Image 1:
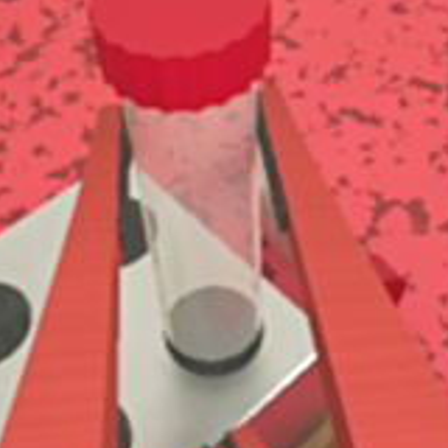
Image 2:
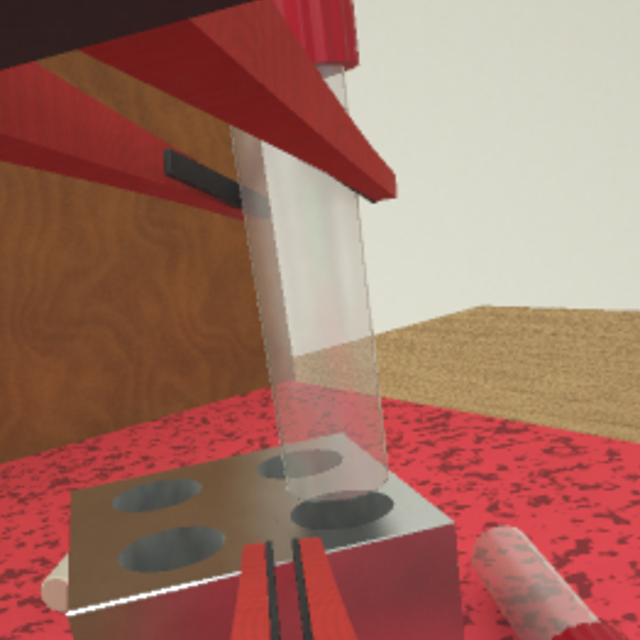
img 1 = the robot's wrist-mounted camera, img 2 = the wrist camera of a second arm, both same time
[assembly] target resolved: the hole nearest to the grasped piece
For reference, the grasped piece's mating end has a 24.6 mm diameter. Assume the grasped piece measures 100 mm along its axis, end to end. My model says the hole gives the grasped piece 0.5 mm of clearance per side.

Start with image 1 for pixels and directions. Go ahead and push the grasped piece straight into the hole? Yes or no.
Yes. It's lined up and straight, so guide it straight in.
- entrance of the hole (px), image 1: (213, 329)
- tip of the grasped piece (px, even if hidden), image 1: (212, 316)
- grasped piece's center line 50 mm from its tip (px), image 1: (198, 187)
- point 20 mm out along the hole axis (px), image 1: (208, 285)
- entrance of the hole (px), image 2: (341, 509)
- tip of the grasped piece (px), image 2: (338, 485)
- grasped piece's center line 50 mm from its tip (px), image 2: (309, 270)
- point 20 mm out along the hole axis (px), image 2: (331, 429)
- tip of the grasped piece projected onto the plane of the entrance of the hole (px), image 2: (341, 509)
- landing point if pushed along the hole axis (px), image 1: (213, 329)
